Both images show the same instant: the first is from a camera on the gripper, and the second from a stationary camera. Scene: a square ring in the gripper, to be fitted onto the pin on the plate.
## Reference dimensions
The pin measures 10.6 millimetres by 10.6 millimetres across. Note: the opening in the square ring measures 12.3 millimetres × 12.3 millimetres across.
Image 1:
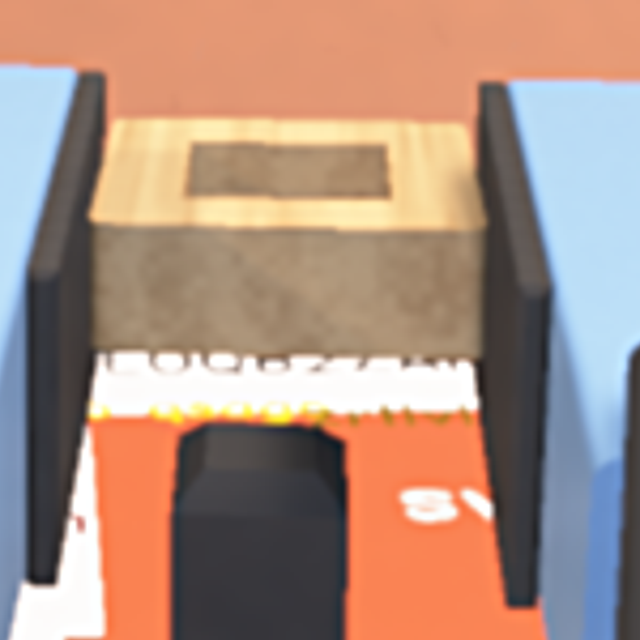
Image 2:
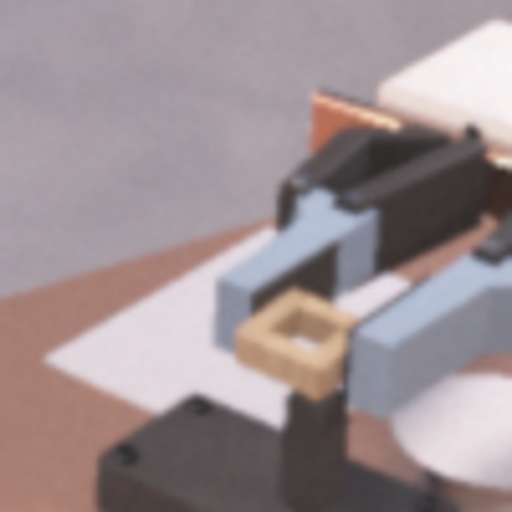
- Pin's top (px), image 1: (261, 445)
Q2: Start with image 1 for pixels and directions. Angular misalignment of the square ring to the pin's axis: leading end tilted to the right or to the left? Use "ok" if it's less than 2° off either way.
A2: ok
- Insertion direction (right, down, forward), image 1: [0.00, 0.97, 0.25]
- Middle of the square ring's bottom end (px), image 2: (305, 359)
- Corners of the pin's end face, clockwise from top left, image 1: (208, 419), (316, 423), (317, 472), (204, 467)
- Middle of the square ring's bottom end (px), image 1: (287, 295)
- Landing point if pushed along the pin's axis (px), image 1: (284, 416)
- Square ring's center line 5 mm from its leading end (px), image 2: (305, 340)
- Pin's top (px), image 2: (318, 386)
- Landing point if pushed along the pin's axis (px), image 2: (302, 391)
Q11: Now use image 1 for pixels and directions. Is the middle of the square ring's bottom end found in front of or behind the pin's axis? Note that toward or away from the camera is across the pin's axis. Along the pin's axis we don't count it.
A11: Behind
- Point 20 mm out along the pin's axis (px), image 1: (267, 132)
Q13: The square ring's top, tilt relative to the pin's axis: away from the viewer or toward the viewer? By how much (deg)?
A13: 3° away
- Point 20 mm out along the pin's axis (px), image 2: (324, 306)
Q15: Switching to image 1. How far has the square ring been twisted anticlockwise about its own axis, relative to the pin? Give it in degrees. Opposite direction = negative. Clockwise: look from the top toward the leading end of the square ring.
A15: 0
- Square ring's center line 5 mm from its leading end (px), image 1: (287, 217)
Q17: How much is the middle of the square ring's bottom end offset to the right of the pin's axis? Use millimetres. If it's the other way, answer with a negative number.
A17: 1
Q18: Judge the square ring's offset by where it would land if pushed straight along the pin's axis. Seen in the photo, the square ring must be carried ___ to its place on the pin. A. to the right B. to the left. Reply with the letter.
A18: B
